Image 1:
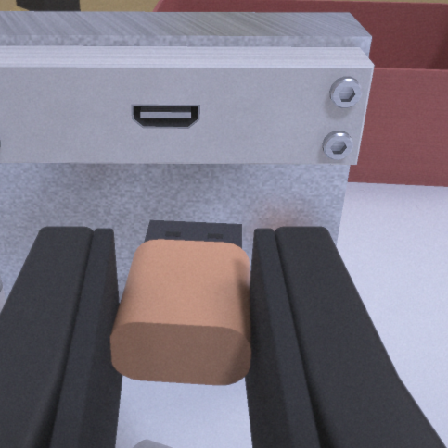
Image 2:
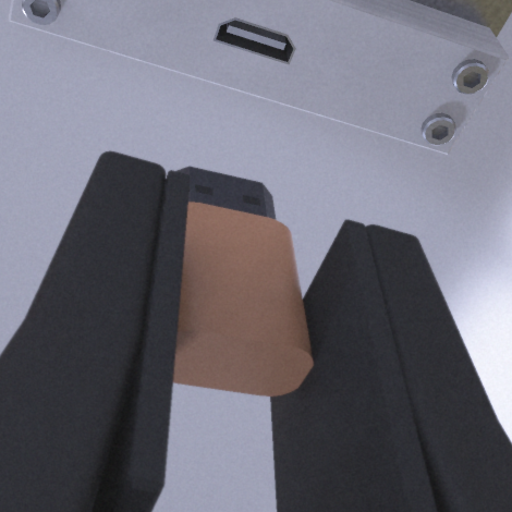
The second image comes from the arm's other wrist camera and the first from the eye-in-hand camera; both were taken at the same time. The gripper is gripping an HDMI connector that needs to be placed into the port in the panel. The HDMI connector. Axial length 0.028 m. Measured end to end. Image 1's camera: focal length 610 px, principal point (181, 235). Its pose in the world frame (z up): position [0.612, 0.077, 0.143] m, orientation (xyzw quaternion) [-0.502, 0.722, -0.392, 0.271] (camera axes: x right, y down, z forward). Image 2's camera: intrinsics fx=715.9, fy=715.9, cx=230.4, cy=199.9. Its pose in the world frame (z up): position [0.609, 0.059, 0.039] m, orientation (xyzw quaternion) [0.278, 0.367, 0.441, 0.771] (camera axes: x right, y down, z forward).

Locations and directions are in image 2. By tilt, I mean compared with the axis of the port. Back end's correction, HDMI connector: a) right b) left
b

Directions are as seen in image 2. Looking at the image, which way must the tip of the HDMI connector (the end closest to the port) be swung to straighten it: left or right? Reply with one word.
right

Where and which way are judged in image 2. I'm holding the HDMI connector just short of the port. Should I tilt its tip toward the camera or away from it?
Away from the camera.

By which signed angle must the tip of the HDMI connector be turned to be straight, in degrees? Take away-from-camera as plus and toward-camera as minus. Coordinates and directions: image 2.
+4°

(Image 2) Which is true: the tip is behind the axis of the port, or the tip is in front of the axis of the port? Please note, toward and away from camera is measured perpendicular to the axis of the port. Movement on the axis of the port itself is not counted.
in front
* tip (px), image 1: (195, 233)
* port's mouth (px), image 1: (165, 116)
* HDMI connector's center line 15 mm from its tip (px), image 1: (188, 290)
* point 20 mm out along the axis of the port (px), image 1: (162, 156)
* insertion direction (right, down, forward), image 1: [0.01, -0.55, 0.84]
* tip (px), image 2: (220, 186)
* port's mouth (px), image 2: (256, 39)
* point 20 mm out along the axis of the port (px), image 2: (259, 92)
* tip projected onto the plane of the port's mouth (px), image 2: (225, 30)
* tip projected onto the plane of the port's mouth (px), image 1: (193, 115)

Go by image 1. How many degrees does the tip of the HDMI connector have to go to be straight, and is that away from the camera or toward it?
3°, toward the camera
